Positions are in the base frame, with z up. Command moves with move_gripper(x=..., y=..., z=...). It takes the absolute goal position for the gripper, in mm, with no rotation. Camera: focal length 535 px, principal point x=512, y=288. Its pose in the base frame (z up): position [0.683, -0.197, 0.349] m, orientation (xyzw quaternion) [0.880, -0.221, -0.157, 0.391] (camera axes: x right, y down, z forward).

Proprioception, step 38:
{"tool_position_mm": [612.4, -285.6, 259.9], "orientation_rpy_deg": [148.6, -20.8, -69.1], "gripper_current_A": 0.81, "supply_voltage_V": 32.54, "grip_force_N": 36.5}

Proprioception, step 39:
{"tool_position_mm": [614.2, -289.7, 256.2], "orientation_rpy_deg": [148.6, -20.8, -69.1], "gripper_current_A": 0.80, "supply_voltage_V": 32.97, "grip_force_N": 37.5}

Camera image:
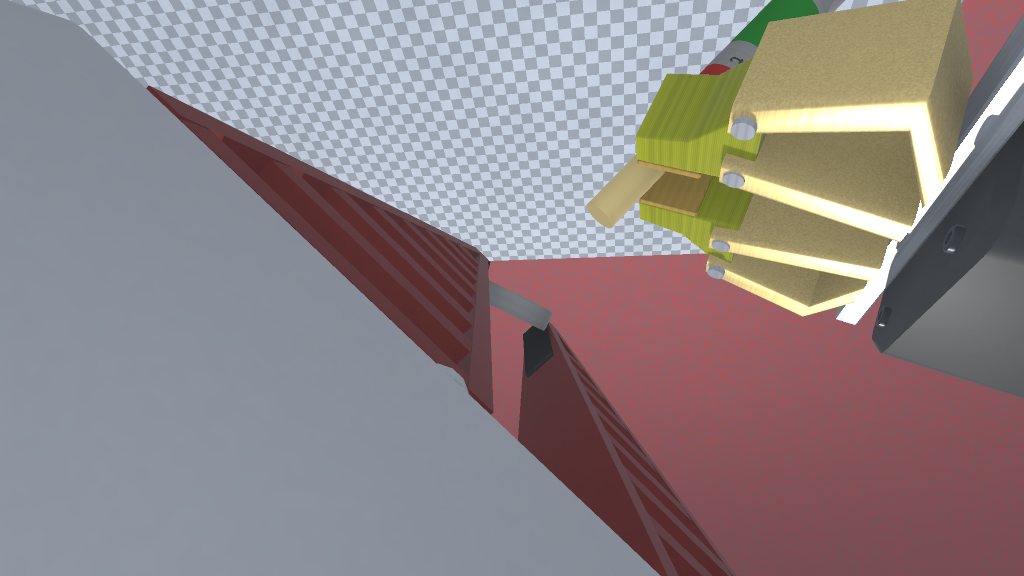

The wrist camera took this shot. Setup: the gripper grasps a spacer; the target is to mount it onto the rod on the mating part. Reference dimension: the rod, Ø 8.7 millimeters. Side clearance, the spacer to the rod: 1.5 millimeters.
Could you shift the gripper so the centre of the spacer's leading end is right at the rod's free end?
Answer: move_gripper(x=639.0, y=-287.3, z=240.4)
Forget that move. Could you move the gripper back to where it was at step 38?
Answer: move_gripper(x=612.4, y=-285.6, z=259.9)
